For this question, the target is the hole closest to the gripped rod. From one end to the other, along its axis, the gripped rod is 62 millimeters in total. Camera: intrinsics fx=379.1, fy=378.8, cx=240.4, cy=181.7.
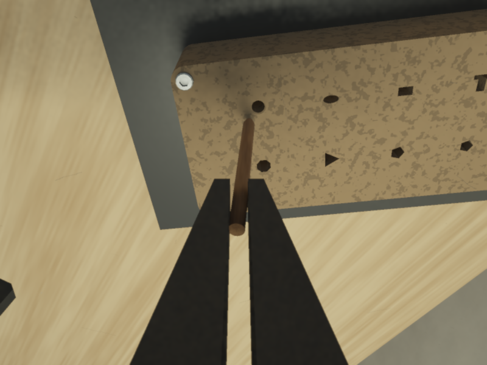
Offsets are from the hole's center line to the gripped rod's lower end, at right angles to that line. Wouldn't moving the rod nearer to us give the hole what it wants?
Yes
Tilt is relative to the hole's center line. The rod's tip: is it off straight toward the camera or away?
Toward, by 2°.
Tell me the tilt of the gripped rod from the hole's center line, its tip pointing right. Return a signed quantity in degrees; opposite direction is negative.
5
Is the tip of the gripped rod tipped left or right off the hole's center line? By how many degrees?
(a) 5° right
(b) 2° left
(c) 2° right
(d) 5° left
a
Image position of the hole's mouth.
(258, 107)
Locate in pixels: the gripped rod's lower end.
(249, 121)
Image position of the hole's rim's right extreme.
(264, 106)
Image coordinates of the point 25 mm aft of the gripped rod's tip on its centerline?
(245, 155)
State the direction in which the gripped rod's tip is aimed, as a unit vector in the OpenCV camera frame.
[0.07, -0.59, 0.80]
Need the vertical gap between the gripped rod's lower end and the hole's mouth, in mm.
3.1
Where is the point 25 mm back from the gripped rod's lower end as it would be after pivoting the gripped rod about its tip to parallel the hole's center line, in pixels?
(250, 152)
